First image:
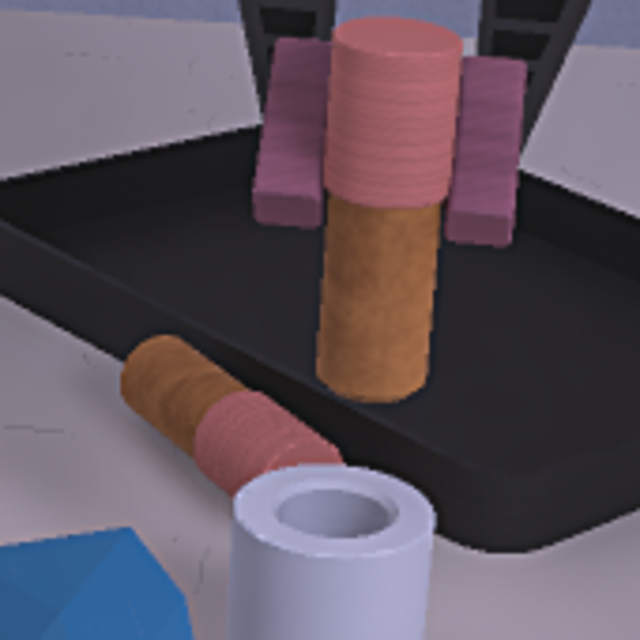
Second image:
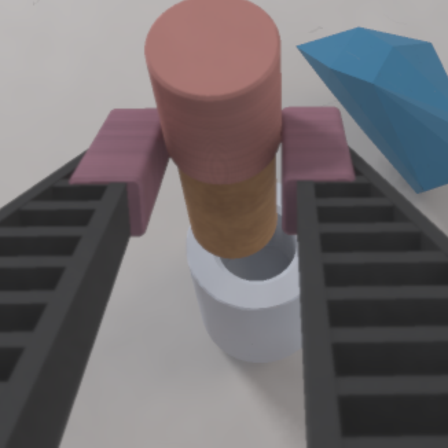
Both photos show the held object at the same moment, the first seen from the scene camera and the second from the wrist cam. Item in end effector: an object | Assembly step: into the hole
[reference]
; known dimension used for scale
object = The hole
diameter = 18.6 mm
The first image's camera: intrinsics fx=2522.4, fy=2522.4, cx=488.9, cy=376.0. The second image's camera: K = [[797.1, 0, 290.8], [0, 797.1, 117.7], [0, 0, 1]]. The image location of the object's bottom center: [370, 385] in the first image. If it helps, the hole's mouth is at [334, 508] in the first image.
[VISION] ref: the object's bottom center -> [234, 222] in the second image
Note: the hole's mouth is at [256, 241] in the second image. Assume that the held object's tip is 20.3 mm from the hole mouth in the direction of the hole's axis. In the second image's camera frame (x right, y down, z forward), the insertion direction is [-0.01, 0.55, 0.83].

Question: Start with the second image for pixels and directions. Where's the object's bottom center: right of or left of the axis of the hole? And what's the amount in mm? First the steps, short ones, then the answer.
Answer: Bottom at [234, 222], hole at [256, 241]
Gap along the axis ≈ 20.3 mm
Pushed straight in, it lands at [239, 262]
Its miss has a component of 19.7 px left
Scale that way ≈ 4.34 px/mm
Offset = 19.7 / 4.34 = 4.5 mm
Answer: Left, 4.5 mm
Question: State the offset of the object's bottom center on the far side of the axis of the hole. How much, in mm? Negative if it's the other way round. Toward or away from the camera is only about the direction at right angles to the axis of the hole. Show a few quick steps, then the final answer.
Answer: The second image: bottom at [234, 222], hole at [256, 241]
The first image: bottom at [370, 385], hole at [334, 508]
Let g be the gap along the axis, d the offset away from the second image's camera, and s the offset to the right in the second image
s ≈ -4.5 mm
In the second image it looks 4.2 mm out along the axis: 0.42 g + 0.91 d + 0.03 s = 4.2
In the first image it looks 20.4 mm out along the axis: 0.89 g - 0.45 d - 0.02 s = 20.4
Solving: g = 20.5 mm, d = -4.7 mm
Answer: -4.7
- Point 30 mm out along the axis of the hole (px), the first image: [347, 340]
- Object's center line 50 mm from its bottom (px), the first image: [393, 91]
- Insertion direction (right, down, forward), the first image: [-0.09, 0.91, 0.40]
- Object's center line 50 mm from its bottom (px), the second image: [217, 79]
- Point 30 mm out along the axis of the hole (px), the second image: [252, 178]
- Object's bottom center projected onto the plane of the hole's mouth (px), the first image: [361, 496]
